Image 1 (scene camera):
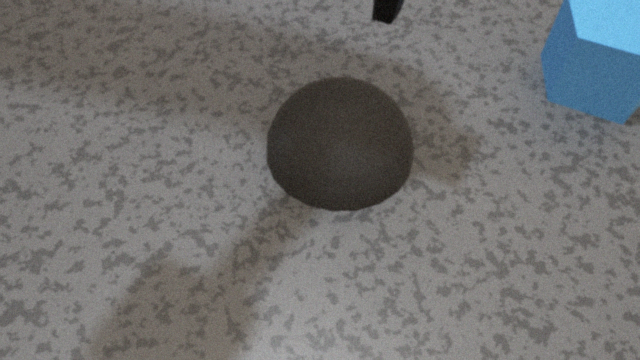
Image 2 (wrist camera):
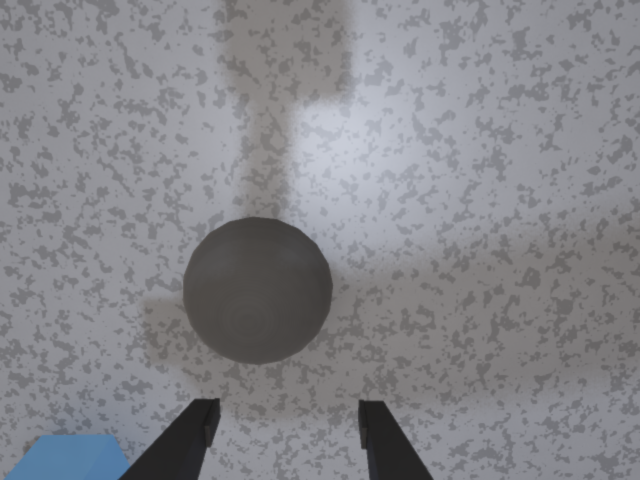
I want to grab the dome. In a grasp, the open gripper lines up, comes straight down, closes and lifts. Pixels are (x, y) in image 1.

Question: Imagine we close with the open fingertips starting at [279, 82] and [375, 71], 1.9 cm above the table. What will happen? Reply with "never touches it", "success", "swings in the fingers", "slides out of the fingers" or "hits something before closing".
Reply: slides out of the fingers
